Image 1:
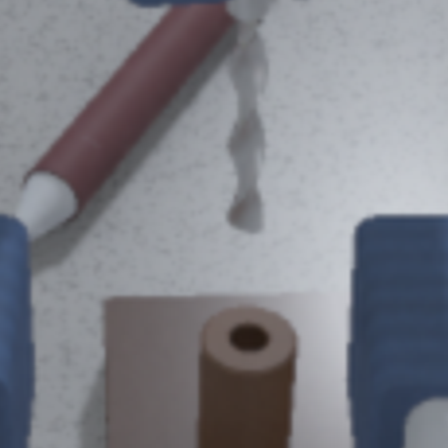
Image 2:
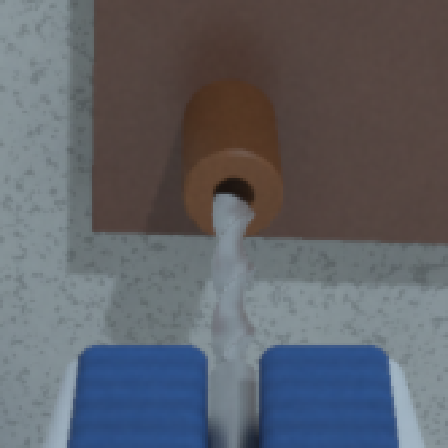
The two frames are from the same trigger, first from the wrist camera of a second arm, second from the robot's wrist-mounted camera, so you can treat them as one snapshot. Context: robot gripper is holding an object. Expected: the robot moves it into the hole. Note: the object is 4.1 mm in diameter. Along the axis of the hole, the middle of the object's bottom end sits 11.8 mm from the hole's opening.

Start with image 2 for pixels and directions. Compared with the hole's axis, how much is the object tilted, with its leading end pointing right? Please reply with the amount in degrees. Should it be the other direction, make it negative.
2
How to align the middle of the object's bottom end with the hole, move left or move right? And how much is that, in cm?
0.00 cm
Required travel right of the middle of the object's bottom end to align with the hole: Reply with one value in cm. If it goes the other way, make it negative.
0.00
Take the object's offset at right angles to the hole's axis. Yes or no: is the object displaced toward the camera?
Yes
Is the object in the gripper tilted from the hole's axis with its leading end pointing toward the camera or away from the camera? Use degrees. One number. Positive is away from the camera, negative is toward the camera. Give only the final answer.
-2
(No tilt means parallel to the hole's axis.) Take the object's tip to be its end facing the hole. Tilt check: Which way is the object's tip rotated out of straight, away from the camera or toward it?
The tip is rotated 2° toward the camera.
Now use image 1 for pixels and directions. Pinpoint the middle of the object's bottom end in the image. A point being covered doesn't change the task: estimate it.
(244, 225)
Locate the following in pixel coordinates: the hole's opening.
(249, 337)
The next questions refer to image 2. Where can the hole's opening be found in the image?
(233, 197)
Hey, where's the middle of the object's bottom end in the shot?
(233, 205)
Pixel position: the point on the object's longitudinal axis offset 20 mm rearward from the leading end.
(233, 317)
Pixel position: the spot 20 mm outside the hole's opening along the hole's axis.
(238, 293)
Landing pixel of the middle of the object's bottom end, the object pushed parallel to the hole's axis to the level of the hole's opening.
(230, 152)
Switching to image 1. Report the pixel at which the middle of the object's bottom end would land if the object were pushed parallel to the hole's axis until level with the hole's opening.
(240, 304)
